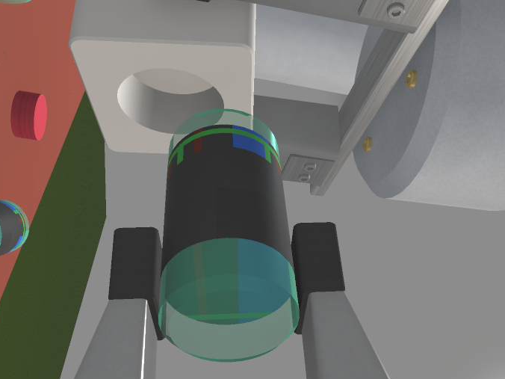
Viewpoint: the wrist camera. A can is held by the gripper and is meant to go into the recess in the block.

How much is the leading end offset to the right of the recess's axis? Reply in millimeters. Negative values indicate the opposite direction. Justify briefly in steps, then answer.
Leading end at (223, 150), recess at (171, 103)
Gap along the axis ≈ 20.8 mm
Pushed straight in, it lands at (227, 83)
Its miss has a component of 54.2 px right
Scale that way ≈ 3.72 px/mm
Offset = 54.2 / 3.72 = 14.6 mm
Answer: 14.6

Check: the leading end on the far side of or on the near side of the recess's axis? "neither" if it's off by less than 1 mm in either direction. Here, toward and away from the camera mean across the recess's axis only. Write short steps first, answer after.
Leading end at (223, 150), recess at (171, 103)
Gap along the axis ≈ 20.8 mm
Pushed straight in, it lands at (227, 83)
Its miss has a component of 26.6 px to the near side
Scale that way ≈ 2.31 px/mm
Offset = 26.6 / 2.31 = 11.5 mm
Answer: near side

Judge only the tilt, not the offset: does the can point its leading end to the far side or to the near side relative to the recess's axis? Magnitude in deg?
far side, 20°

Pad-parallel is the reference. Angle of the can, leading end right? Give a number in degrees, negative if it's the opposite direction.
0

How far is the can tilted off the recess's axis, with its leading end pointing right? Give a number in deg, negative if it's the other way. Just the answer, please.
-2

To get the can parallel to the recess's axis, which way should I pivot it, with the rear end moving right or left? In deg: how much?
left, 2°
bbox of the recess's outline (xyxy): [117, 68, 223, 134]
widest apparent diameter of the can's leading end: 92 px
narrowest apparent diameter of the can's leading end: 74 px
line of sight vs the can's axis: 37°
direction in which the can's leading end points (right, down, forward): [-0.08, -0.75, 0.66]
